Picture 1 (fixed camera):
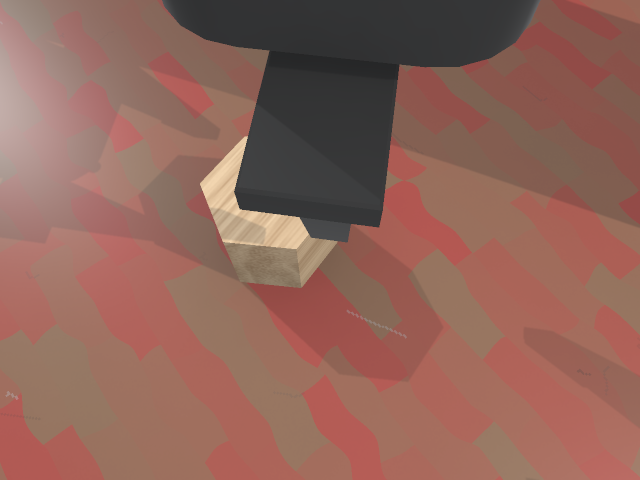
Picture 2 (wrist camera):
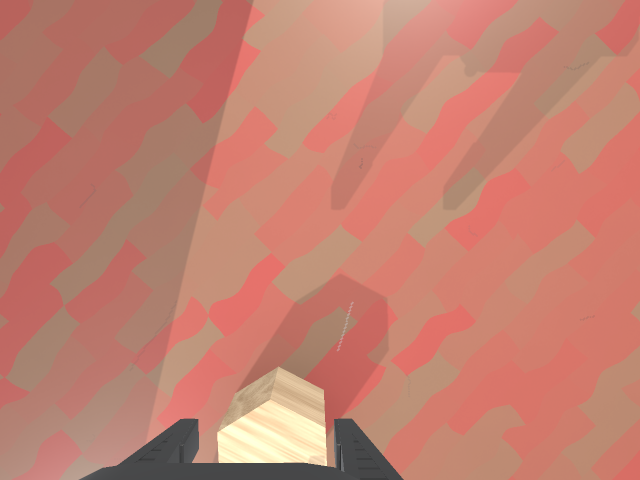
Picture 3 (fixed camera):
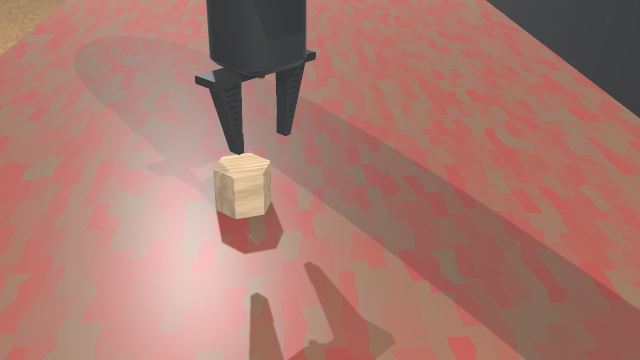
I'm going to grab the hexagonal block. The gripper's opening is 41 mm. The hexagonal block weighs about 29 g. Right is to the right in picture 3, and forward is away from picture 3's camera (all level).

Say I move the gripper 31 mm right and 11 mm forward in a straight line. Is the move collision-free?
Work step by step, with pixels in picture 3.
Path of the gripper's tip: (260, 142) to (302, 136)
Height above the table: 62 mm to 62 mm
Nothing is in the way.
Answer: Yes
